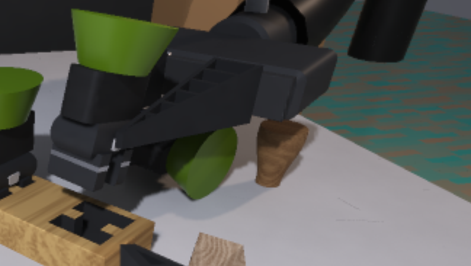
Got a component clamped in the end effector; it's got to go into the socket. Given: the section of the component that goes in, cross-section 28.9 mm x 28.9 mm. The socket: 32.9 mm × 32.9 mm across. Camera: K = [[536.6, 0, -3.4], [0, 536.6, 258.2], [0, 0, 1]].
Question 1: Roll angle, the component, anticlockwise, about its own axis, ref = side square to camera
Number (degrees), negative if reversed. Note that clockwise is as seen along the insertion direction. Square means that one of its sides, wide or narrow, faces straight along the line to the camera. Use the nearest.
-30
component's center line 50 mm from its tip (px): (110, 78)
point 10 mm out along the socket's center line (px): (93, 204)

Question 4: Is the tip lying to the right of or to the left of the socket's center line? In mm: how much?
left, 5.6 mm

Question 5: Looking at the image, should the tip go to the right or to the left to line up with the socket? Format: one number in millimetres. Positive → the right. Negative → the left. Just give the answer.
+5.6
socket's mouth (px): (91, 221)

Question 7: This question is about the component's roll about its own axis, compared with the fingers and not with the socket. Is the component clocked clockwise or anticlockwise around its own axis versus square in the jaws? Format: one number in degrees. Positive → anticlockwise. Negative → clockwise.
0

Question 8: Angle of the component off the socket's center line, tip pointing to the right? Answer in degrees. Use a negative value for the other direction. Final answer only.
-8

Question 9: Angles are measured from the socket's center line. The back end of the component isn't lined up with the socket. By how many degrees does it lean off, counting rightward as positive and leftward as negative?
+8°
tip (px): (85, 178)
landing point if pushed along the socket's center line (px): (81, 214)
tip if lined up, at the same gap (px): (95, 184)

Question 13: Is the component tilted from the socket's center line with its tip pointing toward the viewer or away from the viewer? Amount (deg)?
toward, 9 degrees

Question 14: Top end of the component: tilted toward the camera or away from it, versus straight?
Away

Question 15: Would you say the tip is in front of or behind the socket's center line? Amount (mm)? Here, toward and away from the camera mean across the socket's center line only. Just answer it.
behind, 6.4 mm

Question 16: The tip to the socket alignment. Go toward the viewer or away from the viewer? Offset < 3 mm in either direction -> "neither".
toward
